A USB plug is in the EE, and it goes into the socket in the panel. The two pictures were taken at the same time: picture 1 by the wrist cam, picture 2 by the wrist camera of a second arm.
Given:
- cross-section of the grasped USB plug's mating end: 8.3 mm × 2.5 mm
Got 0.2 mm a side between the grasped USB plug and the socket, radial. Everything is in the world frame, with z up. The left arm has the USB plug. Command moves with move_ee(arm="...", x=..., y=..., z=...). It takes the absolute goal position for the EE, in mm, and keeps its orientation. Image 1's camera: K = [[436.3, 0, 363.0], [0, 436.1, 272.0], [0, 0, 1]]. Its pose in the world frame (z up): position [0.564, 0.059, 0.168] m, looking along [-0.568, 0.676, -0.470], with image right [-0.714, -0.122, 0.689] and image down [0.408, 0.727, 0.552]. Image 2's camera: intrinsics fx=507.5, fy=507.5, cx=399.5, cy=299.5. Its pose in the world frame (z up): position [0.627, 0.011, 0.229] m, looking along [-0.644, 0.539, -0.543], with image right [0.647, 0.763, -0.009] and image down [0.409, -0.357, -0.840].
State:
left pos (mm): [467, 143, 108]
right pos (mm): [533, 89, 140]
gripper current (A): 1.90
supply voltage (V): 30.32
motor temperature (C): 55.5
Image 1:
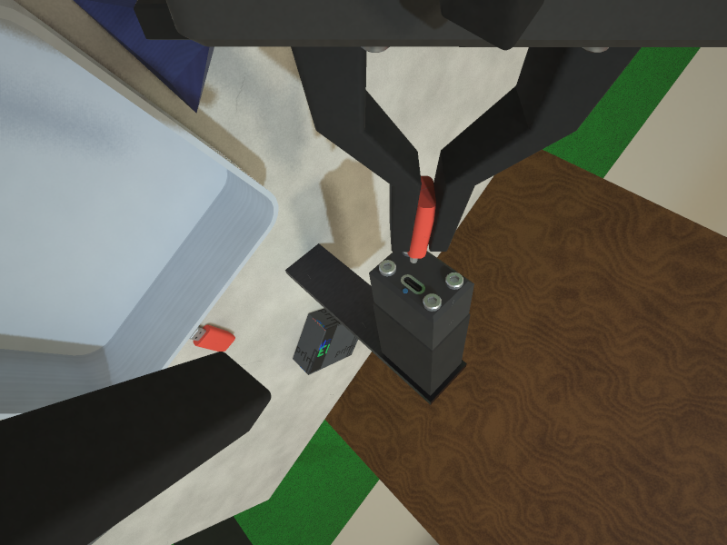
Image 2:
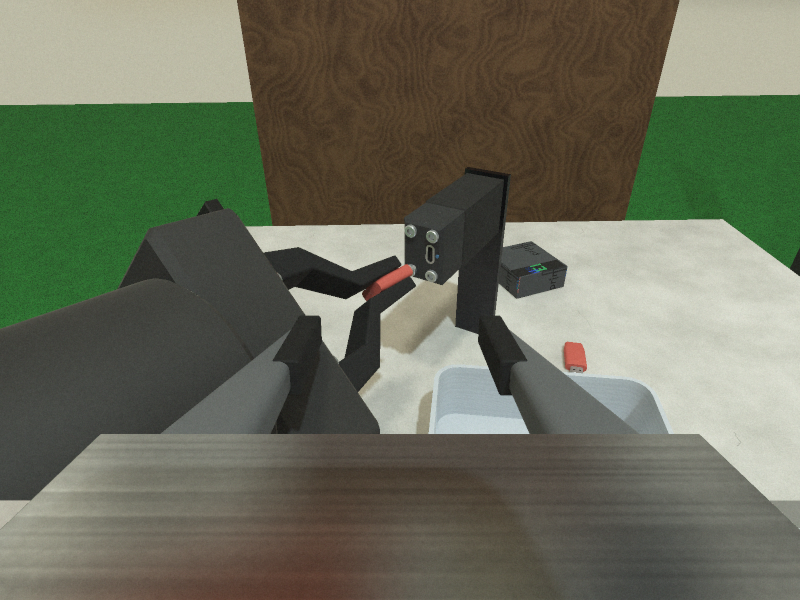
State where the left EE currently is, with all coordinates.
[467, 143, 108]
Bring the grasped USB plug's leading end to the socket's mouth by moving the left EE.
move_ee(arm="left", x=460, y=163, z=107)
